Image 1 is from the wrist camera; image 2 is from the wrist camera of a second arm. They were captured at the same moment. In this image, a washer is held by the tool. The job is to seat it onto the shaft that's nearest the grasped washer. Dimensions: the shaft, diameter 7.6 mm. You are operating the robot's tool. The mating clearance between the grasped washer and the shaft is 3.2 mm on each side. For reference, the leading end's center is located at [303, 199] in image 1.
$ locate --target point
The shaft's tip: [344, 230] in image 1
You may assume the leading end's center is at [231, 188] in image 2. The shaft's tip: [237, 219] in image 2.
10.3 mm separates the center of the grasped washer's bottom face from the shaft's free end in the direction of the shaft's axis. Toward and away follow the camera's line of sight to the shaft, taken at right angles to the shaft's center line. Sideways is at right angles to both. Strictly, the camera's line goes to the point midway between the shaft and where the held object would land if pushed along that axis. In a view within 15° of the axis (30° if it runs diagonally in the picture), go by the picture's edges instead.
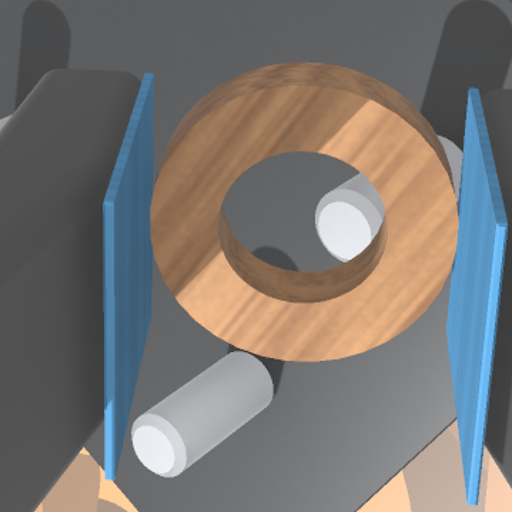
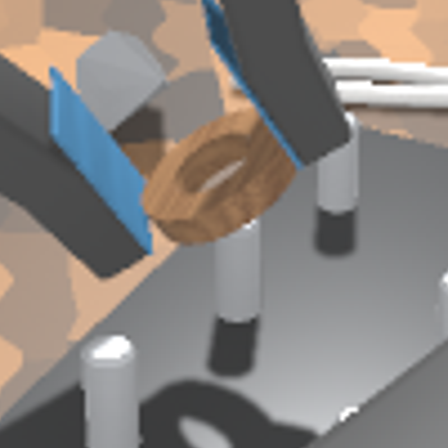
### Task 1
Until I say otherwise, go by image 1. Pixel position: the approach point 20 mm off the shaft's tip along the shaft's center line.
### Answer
[221, 312]
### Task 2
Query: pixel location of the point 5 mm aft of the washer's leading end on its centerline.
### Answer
[302, 225]
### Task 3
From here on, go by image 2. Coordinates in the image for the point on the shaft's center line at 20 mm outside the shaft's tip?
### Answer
[236, 111]
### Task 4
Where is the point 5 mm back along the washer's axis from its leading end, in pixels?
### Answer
[214, 165]
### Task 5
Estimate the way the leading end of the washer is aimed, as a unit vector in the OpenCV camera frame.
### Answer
[0.41, 0.69, 0.60]
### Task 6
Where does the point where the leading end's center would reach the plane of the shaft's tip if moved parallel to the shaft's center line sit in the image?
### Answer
[232, 243]
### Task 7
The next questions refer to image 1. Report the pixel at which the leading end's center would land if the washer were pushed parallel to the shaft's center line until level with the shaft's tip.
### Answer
[364, 162]
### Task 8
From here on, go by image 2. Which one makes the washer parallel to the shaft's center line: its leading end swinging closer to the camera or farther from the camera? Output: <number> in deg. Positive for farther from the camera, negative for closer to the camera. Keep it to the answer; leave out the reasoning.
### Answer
-3
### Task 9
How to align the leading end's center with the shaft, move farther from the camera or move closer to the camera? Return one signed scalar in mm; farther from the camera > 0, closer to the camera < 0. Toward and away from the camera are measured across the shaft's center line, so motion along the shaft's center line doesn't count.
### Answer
7.5
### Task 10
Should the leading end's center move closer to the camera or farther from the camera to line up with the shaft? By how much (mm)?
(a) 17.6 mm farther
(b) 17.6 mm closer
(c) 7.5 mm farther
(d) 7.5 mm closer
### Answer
c
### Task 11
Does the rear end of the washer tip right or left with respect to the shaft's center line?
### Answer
left
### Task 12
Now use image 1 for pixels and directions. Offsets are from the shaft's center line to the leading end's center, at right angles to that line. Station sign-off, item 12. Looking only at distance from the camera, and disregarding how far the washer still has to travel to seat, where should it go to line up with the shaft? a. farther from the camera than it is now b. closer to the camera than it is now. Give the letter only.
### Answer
a
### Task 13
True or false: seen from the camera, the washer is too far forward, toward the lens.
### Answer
True
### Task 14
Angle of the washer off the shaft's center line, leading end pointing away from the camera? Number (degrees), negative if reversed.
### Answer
23
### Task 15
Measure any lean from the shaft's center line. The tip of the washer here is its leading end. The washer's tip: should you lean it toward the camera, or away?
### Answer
toward
